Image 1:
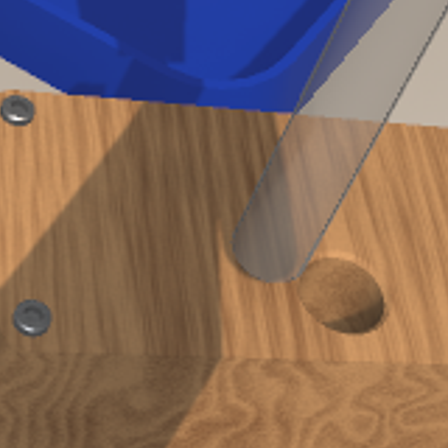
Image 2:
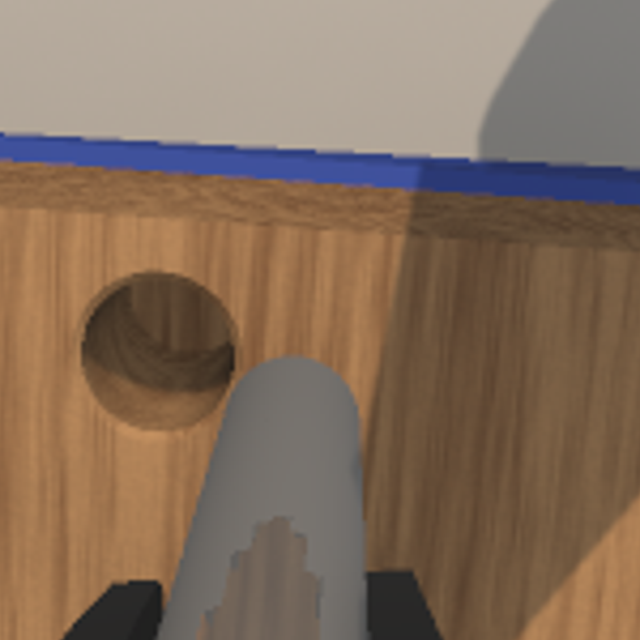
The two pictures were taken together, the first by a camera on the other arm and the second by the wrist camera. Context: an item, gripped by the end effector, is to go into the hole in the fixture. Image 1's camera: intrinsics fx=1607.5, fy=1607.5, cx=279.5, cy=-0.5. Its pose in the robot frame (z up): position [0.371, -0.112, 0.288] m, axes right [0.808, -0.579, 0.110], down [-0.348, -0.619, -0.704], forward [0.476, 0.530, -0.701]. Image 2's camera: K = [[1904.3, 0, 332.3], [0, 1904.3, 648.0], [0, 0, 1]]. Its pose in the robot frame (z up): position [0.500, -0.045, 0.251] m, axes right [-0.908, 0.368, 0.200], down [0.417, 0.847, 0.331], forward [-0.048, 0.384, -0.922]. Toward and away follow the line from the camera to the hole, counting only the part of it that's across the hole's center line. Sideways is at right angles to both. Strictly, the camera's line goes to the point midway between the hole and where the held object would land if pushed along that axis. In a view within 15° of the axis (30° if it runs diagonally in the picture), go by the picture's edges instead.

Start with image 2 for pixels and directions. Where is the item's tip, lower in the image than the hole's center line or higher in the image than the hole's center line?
Lower

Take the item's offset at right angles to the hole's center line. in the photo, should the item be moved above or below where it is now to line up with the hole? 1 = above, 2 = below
1
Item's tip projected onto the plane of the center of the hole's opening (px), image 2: x=293, y=414
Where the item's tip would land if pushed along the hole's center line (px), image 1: x=262, y=264
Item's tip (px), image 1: x=268, y=253
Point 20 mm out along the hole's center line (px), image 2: x=137, y=397
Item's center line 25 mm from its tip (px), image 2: x=285, y=478
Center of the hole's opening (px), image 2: x=157, y=358
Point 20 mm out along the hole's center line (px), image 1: x=384, y=221
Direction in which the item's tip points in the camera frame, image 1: [-0.31, 0.69, 0.65]
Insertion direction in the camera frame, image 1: [-0.31, 0.70, 0.65]
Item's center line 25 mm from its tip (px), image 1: x=316, y=161
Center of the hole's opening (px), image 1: x=343, y=291
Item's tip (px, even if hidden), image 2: x=292, y=421

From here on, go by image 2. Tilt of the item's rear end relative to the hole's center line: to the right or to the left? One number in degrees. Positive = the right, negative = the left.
0
